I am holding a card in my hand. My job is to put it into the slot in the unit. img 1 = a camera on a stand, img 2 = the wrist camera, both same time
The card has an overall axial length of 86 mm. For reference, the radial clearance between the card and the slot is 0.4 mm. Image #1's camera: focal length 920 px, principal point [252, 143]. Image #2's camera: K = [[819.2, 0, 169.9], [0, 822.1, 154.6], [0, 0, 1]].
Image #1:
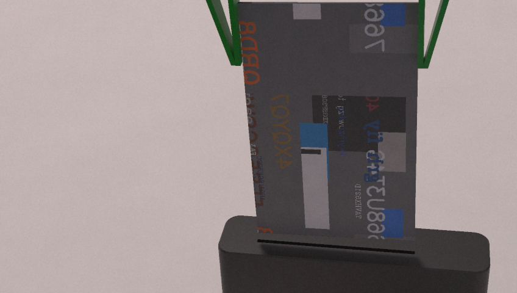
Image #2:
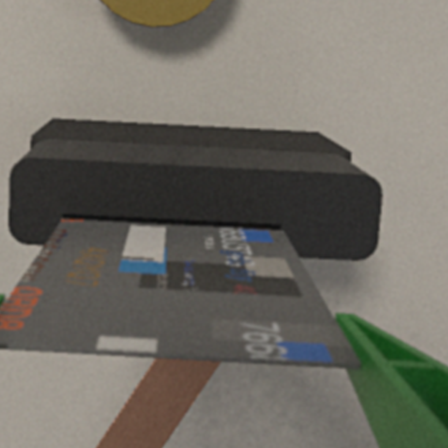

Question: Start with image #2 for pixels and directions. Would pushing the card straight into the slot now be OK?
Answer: Yes. It's lined up and straight, so push it straight in.
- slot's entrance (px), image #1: [334, 246]
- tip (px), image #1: [335, 236]
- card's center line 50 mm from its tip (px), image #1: [330, 108]
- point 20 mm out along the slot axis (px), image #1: [334, 199]
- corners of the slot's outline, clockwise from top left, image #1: [259, 239], [412, 251], [412, 254], [258, 242]
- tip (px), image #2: [172, 226]
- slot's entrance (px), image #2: [172, 221]
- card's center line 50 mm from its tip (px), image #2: [170, 284]
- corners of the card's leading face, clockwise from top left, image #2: [68, 219], [277, 230], [277, 234], [68, 223]
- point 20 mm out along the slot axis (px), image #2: [173, 242]
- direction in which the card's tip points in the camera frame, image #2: [0.01, -0.12, 0.99]
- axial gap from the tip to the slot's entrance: 5 mm
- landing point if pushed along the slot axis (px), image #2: [172, 222]
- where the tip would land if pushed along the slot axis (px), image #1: [335, 246]
